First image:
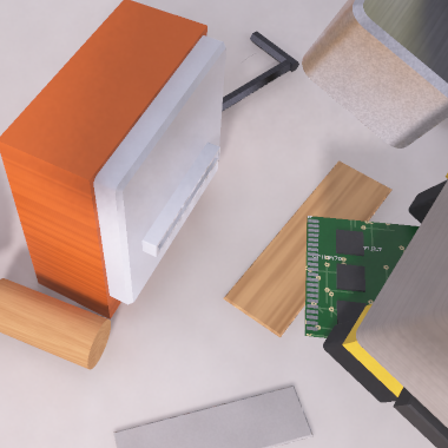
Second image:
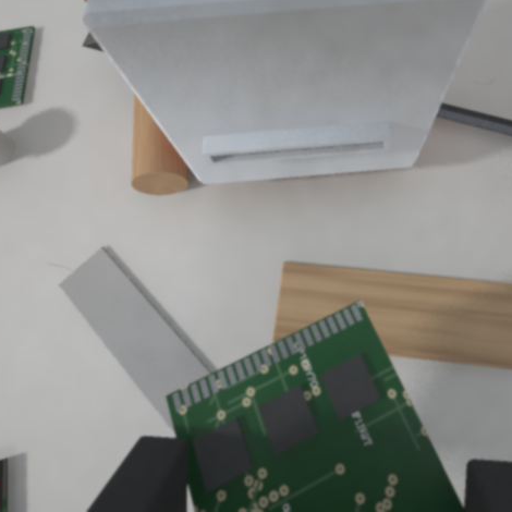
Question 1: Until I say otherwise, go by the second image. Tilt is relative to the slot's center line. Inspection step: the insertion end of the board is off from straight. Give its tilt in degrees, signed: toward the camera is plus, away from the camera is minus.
-3°

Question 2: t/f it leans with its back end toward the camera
true

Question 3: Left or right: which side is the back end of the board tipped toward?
Right

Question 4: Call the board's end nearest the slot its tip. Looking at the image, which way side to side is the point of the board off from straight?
Left

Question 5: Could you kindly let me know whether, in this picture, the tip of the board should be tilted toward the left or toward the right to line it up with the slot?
The tip should be tilted toward the right.

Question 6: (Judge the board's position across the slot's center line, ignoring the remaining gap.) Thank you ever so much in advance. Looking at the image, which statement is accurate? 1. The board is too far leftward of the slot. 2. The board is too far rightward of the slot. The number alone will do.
1

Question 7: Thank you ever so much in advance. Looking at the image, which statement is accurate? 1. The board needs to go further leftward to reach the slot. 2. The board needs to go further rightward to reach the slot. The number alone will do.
2
